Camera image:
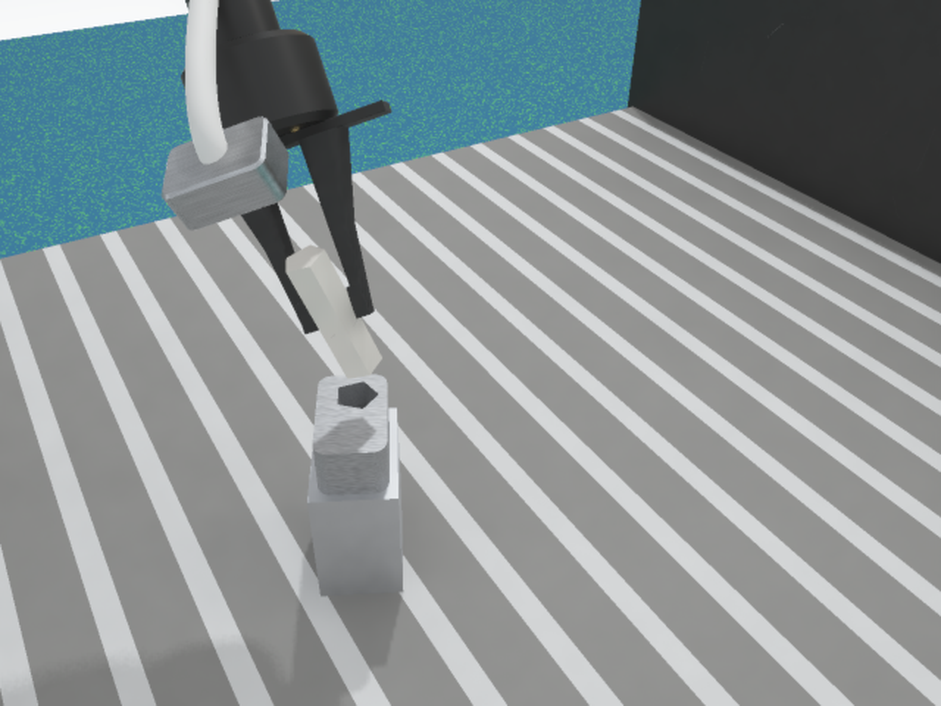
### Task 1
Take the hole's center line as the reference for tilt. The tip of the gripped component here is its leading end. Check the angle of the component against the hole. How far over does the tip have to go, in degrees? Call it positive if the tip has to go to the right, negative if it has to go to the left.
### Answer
-20°
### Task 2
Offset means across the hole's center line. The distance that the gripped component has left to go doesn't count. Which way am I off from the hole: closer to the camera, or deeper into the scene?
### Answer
Closer to the camera.
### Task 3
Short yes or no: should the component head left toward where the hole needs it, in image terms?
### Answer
Yes
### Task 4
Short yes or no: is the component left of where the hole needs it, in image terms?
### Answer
No
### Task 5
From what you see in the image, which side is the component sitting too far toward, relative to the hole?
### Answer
The right
